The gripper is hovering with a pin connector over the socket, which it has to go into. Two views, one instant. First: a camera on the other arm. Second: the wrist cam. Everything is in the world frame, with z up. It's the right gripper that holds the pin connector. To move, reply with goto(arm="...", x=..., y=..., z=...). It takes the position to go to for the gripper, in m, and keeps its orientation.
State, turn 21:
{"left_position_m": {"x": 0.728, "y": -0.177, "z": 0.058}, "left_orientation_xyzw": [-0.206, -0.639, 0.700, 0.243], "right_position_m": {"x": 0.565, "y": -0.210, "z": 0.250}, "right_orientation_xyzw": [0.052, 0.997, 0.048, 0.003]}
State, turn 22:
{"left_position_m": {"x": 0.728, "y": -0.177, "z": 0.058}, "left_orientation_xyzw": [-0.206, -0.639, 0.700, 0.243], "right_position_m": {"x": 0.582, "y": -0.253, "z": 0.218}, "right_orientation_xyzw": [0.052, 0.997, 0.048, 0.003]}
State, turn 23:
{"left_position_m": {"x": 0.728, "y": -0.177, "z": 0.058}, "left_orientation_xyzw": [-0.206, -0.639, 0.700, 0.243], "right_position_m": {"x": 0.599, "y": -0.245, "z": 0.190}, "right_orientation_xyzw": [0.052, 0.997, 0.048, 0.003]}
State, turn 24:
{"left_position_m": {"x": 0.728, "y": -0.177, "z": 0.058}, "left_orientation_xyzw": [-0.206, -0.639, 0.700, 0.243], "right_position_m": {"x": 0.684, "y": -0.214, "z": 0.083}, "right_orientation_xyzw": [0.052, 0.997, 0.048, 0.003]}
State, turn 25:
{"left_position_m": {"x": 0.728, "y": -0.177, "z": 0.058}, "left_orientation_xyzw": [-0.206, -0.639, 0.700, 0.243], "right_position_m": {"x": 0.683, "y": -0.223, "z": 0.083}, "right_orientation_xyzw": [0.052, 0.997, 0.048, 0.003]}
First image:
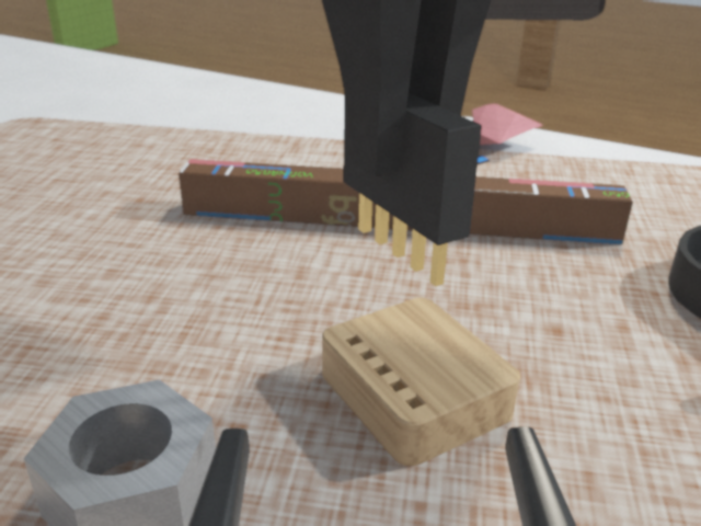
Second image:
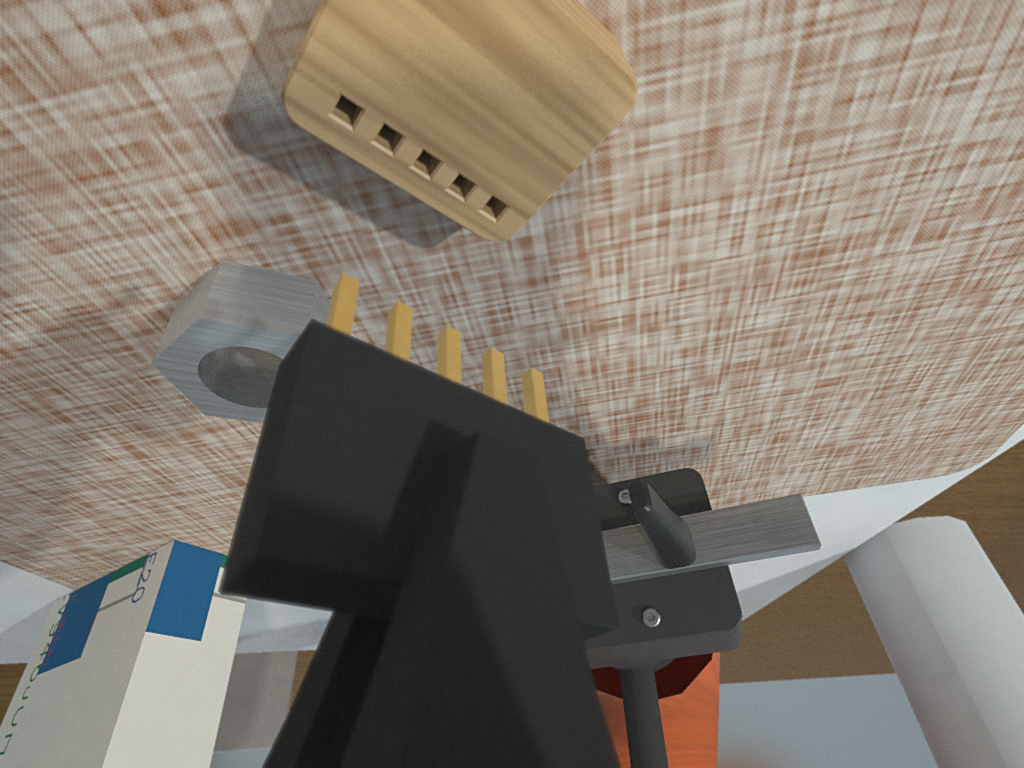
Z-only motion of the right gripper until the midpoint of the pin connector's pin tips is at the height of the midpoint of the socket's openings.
goto(arm="right", x=0.683, y=-0.223, z=0.042)

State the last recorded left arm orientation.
[-0.206, -0.639, 0.700, 0.243]
